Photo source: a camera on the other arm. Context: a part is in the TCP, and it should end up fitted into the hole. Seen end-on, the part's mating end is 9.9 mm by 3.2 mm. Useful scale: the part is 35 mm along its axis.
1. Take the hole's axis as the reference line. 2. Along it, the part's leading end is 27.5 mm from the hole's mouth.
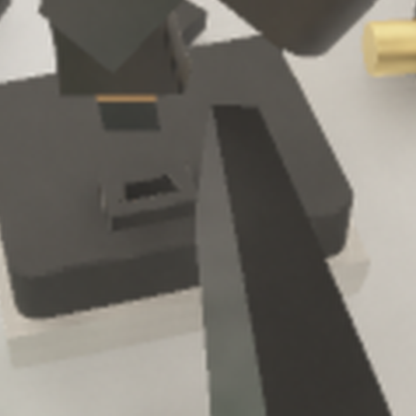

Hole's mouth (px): [148, 187]
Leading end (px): [134, 125]
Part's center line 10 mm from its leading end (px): [124, 80]
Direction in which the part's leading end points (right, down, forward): [0.21, 0.78, 0.59]
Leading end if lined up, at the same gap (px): [145, 83]
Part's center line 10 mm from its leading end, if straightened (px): [132, 82]
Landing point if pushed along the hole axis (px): [138, 229]
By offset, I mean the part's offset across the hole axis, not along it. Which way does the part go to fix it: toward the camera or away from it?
Away from the camera, 10.4 mm.
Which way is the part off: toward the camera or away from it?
Toward the camera, 10.4 mm.
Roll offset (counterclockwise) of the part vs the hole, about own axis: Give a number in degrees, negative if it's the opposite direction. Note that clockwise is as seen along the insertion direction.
-23
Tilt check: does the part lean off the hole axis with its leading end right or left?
Right
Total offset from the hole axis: 10.6 mm
